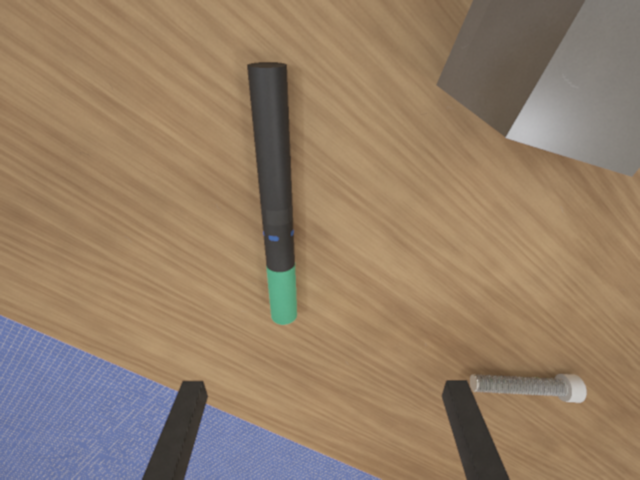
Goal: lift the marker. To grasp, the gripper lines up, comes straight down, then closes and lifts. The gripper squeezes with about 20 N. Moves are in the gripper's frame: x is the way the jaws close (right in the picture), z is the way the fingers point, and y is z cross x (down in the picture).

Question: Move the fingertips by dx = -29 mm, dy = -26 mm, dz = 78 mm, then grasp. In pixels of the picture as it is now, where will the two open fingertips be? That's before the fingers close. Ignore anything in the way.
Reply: (180, 222) and (352, 220)

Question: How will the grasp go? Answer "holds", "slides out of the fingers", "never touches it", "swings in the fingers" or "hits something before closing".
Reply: holds
